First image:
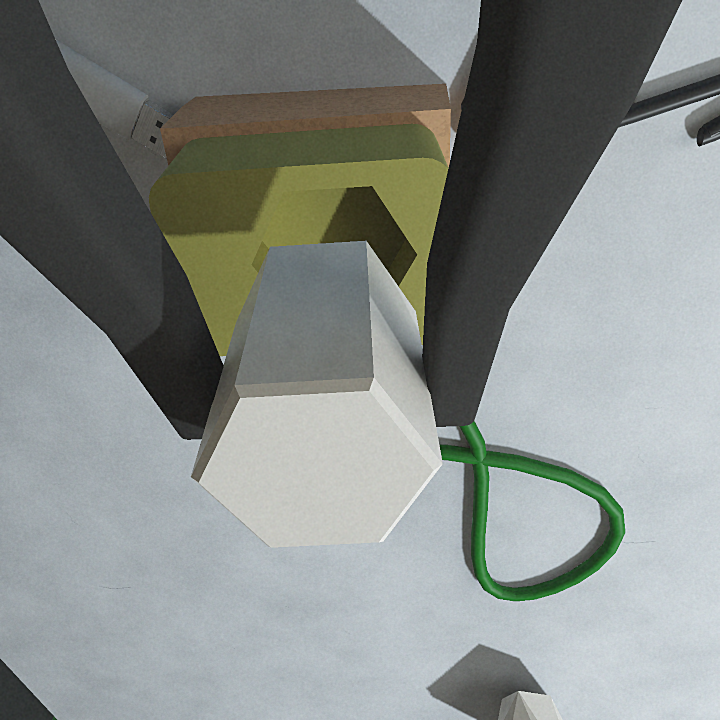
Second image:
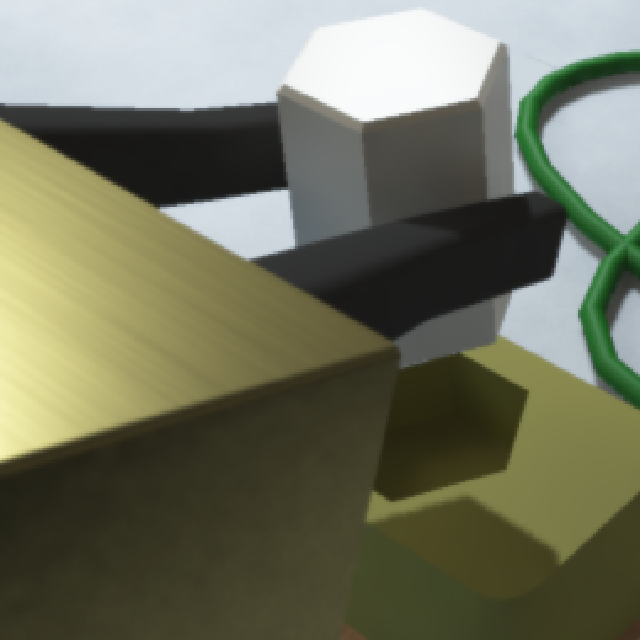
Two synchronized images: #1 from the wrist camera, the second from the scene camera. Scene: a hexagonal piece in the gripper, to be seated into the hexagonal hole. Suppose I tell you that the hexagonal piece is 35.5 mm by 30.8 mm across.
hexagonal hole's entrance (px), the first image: x=334, y=259
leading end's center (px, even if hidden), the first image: x=325, y=313
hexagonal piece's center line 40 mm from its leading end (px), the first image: x=317, y=447
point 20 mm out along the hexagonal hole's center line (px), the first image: x=331, y=300
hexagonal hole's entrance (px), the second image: x=421, y=420
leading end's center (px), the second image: x=415, y=304
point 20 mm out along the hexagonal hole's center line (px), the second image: x=414, y=329
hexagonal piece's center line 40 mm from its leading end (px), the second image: x=397, y=96
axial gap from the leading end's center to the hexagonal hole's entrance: 25.9 mm
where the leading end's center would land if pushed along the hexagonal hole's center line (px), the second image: x=425, y=423
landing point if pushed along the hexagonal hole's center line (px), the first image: x=329, y=258
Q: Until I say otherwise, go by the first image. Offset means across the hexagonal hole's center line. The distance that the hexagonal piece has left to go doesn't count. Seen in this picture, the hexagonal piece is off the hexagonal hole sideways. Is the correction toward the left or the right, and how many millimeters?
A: Toward the right, 1.1 mm
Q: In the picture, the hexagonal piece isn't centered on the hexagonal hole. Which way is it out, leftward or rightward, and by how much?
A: Leftward, 1.1 mm
